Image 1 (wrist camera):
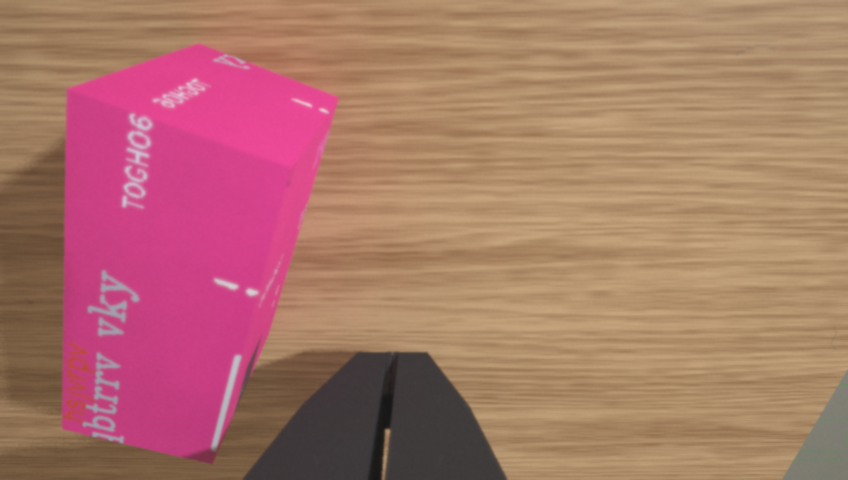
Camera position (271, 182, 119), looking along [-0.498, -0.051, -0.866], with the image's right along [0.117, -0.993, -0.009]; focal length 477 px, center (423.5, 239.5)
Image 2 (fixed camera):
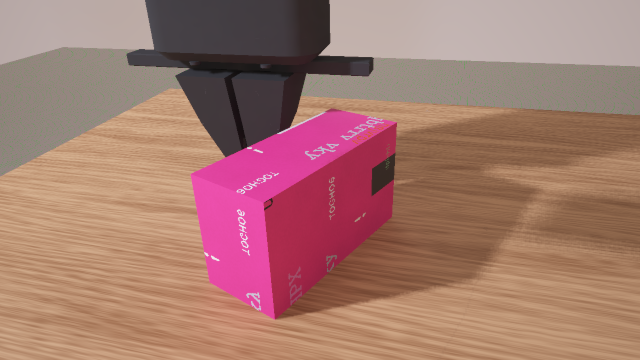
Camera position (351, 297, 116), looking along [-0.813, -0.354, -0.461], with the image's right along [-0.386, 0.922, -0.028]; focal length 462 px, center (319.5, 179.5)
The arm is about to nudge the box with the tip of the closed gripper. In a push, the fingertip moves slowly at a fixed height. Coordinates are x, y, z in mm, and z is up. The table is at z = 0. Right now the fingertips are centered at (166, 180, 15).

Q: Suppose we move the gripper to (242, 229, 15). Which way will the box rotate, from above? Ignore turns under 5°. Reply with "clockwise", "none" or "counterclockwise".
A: counterclockwise

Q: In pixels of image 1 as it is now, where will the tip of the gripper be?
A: (195, 87)

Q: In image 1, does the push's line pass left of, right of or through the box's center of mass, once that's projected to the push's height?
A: Right of it

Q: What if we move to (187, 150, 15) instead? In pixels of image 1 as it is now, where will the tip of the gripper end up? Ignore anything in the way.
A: (507, 322)

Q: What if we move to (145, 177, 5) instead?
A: (399, 391)

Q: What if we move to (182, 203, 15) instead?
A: (315, 318)

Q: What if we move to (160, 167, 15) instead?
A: (433, 386)
